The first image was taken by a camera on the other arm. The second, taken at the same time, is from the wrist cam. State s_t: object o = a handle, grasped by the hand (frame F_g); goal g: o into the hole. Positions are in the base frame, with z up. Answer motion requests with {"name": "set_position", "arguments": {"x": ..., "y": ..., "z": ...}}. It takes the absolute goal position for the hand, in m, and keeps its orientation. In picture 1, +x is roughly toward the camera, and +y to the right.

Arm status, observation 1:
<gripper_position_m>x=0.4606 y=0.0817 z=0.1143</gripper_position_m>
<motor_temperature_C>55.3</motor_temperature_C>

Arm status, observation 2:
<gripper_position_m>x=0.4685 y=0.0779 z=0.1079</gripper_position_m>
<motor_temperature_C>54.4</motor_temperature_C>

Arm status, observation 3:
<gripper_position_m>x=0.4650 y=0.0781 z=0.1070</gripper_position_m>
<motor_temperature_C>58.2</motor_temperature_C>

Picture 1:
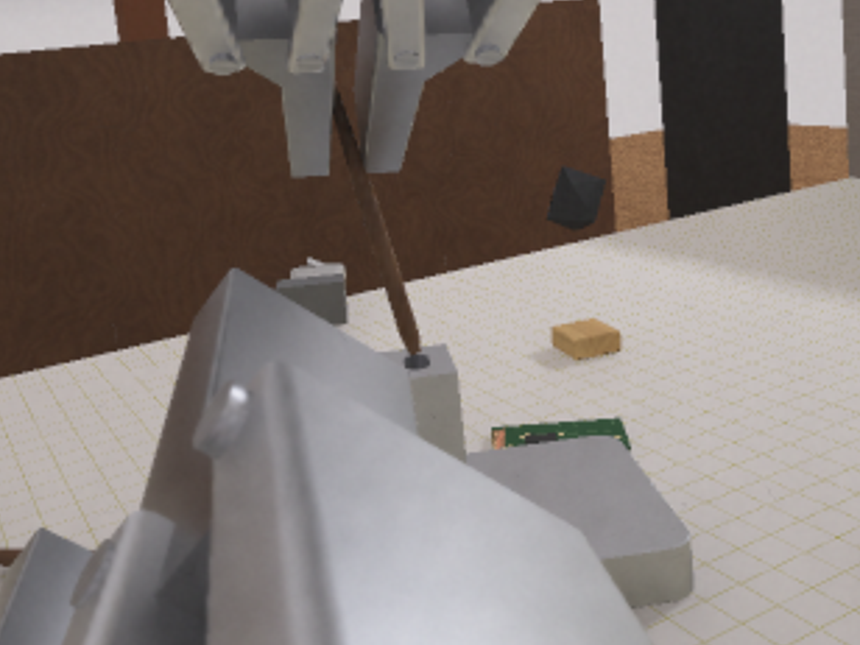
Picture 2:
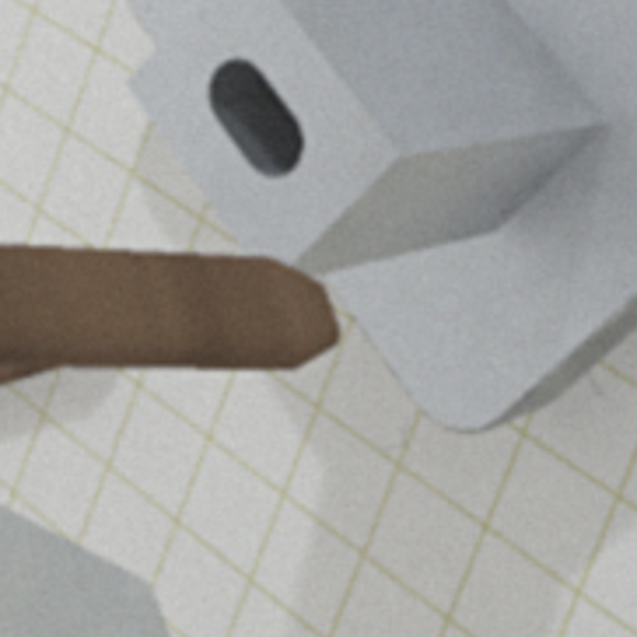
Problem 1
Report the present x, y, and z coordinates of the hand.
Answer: x=0.4650 y=0.0781 z=0.1070
